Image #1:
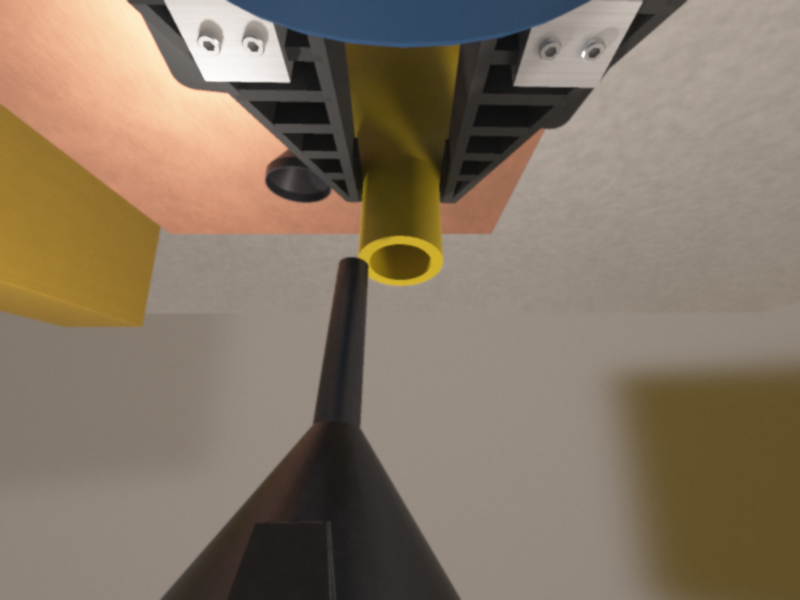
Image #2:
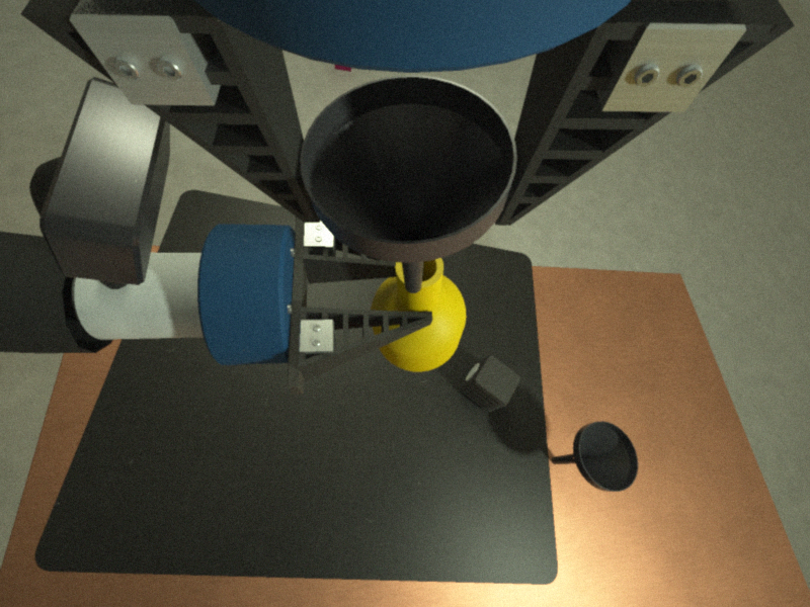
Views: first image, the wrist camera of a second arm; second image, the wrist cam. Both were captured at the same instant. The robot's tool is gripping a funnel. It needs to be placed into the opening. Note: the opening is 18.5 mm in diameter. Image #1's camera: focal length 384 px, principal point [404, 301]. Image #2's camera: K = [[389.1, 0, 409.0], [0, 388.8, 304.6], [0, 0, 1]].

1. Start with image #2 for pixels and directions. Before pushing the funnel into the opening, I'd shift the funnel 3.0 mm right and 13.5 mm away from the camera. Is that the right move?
Yes. It's already straight, so go ahead.
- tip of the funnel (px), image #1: [353, 266]
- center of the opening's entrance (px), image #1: [400, 263]
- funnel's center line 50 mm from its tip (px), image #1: [333, 454]
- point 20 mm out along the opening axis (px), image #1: [399, 323]
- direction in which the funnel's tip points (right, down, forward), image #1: [0.02, -0.86, 0.51]
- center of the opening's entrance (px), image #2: [419, 266]
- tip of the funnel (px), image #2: [413, 285]
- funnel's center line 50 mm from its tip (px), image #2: [411, 230]
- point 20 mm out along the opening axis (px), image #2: [420, 246]
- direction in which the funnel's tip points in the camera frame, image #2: [0.03, 0.38, 0.93]
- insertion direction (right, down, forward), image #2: [0.01, 0.39, 0.92]
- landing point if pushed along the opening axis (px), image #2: [413, 289]
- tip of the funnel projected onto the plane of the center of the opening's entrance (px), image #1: [354, 254]
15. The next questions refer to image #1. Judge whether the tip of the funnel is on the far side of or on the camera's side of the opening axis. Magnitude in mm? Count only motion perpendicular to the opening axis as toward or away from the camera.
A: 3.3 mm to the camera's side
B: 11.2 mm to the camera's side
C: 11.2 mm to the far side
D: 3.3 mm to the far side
A
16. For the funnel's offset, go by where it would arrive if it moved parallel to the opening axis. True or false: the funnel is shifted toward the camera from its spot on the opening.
True
